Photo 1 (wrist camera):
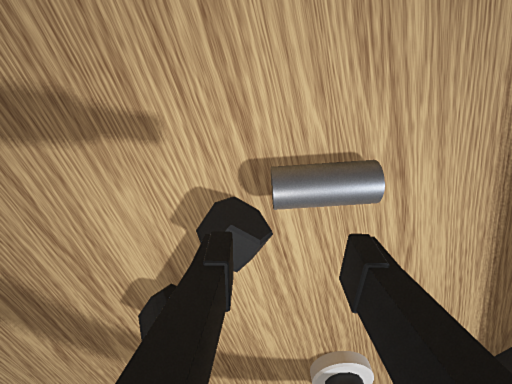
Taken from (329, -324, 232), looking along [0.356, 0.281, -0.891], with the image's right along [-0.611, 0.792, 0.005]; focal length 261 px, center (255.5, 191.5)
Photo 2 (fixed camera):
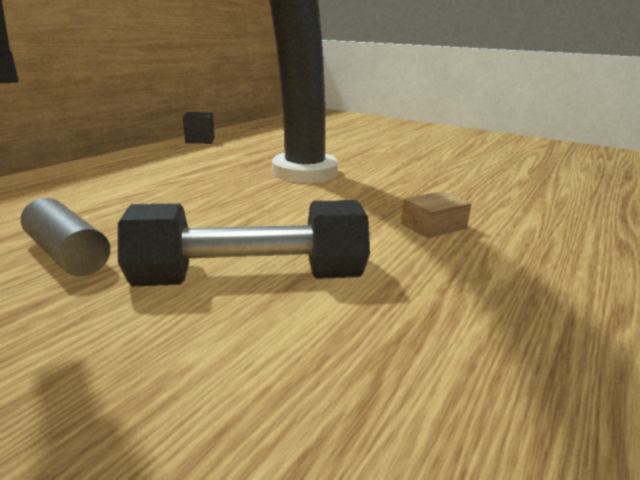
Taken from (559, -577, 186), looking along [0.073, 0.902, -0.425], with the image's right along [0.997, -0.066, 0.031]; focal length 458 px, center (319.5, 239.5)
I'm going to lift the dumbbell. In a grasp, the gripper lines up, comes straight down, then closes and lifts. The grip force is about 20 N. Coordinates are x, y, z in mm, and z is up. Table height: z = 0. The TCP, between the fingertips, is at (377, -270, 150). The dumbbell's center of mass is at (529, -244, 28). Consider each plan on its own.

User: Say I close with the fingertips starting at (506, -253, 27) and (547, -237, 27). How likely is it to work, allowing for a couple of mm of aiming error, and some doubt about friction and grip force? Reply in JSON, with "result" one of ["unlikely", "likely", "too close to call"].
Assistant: {"result": "unlikely"}

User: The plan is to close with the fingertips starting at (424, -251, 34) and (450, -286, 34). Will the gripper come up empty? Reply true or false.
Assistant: true

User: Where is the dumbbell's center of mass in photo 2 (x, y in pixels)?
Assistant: (248, 241)

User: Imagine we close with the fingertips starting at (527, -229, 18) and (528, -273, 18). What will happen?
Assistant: It's held firmly, and lifts cleanly.

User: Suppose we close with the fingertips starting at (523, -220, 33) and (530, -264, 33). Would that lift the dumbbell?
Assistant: No

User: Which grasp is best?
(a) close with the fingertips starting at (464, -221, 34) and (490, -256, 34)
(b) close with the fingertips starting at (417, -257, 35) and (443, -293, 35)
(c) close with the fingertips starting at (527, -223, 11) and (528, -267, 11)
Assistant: (c)
